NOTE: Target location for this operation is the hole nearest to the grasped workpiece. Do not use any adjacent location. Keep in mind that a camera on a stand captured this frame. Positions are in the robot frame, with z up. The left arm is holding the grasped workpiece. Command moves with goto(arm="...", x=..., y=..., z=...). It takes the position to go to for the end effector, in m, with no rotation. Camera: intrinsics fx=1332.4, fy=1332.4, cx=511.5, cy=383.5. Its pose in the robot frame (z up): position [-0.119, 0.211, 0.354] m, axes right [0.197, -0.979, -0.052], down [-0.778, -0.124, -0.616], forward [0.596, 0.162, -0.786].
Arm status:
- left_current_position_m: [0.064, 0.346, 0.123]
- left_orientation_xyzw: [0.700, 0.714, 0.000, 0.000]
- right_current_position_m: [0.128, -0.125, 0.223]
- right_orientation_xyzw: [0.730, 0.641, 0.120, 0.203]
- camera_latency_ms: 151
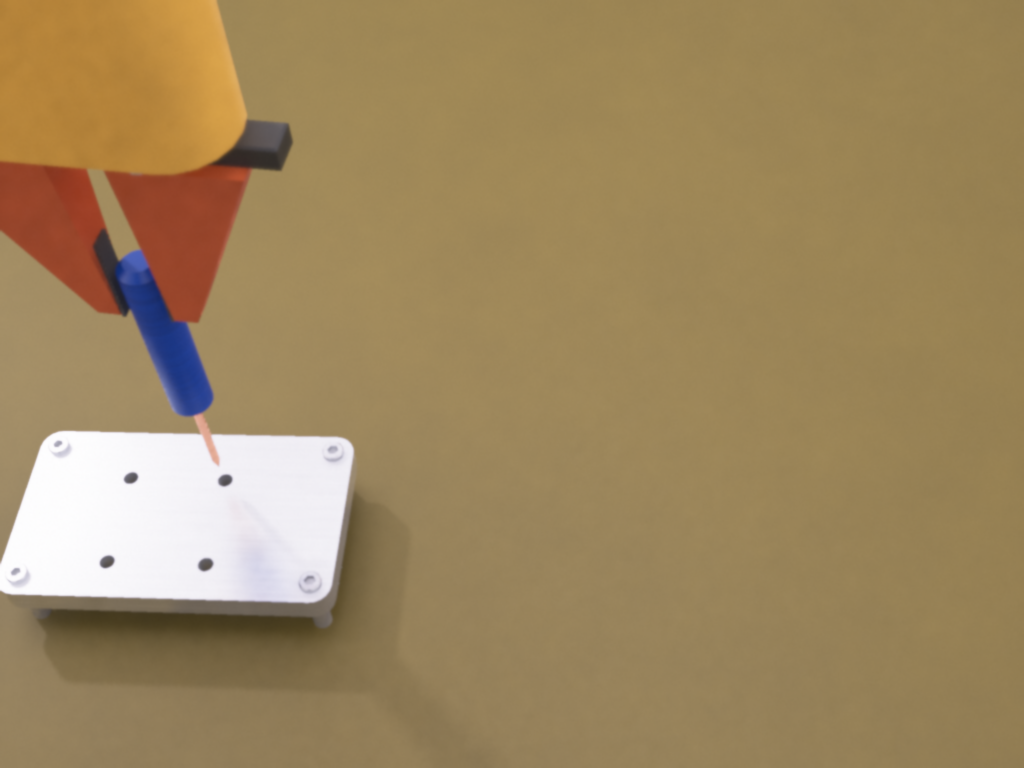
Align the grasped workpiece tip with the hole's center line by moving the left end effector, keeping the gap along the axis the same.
goto(arm="left", x=0.064, y=0.346, z=0.123)
